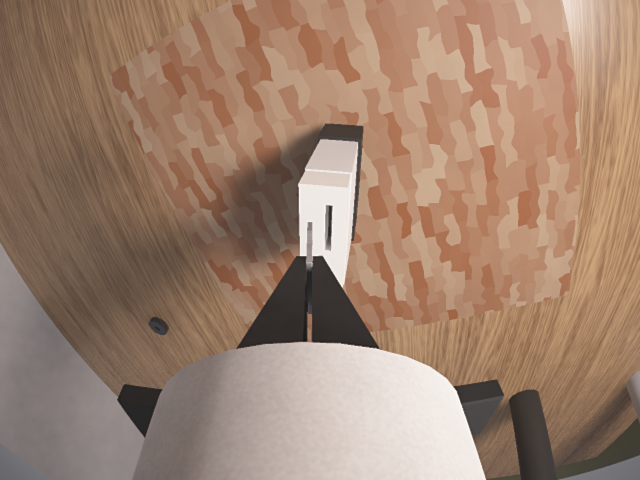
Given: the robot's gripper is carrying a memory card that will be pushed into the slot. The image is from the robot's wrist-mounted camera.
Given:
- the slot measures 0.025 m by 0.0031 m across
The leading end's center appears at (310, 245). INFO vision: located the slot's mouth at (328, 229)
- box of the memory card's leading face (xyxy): [307, 221, 313, 268]
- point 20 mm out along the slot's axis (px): (321, 255)
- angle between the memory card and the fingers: 0 degrees
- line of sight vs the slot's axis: 34 degrees
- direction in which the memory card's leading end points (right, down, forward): [-0.02, -0.48, 0.88]
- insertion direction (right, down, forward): [0.16, -0.55, 0.82]
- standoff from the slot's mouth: 0.0103 m
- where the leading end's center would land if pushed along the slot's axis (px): (314, 233)
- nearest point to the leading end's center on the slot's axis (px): (324, 241)
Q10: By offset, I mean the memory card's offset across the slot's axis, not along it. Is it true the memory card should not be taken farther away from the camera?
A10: Yes
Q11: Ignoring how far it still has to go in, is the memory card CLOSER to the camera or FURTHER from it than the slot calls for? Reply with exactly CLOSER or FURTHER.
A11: FURTHER
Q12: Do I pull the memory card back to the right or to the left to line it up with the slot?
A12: right
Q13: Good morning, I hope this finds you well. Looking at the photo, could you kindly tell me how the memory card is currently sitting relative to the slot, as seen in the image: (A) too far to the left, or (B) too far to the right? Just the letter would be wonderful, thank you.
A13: A
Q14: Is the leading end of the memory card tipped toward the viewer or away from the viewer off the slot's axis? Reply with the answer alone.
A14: away
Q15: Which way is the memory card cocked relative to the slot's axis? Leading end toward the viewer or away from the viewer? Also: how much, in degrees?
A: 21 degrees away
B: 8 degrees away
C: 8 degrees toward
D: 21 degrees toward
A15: B
